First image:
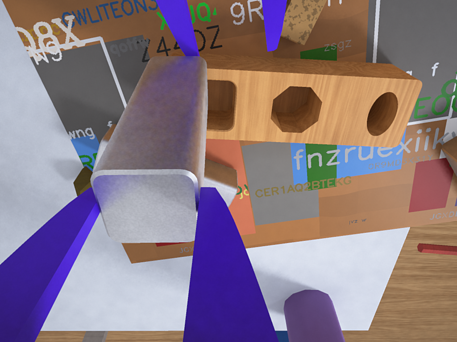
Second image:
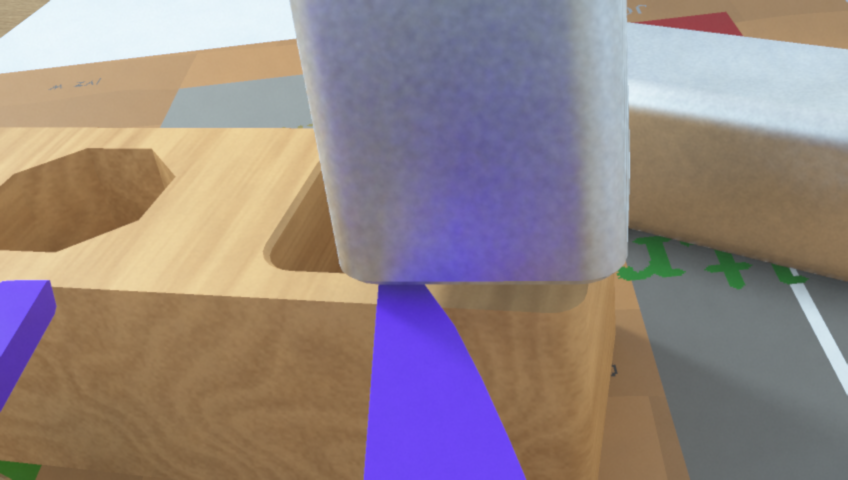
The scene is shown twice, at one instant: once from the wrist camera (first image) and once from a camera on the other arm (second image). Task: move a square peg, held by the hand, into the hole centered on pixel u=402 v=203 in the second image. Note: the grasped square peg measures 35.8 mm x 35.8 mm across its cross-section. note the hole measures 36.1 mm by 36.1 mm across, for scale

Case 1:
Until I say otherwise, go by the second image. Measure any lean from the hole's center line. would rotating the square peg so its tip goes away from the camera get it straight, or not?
yes
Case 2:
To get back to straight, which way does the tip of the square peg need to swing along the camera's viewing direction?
Away from the camera
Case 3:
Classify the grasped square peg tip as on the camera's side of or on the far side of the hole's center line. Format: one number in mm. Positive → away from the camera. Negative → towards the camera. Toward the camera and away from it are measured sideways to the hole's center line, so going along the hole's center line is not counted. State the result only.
-22.0
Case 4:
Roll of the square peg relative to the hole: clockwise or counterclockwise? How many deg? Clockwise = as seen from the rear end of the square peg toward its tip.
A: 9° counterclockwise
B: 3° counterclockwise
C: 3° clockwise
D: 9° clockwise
B
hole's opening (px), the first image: (208, 106)
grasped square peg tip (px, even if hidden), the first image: (179, 83)
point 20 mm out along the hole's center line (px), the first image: (207, 117)
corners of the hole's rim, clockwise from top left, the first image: (181, 78), (236, 81), (232, 131), (182, 128)
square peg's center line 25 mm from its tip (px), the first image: (175, 100)
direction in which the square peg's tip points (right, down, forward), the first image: [-0.02, -0.61, 0.79]
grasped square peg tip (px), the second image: (493, 218)
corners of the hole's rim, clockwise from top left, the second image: (332, 147), (531, 148), (494, 276), (257, 265)
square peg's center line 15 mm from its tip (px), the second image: (483, 114)
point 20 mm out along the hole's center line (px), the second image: (384, 89)
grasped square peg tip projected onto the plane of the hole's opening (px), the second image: (499, 273)
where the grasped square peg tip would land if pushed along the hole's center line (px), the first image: (181, 79)
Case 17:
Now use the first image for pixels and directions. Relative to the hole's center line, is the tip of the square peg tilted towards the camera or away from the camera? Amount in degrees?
5° towards
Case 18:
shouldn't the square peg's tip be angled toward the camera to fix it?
no
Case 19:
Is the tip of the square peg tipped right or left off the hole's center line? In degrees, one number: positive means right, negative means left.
-2
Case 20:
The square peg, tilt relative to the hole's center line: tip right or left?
left
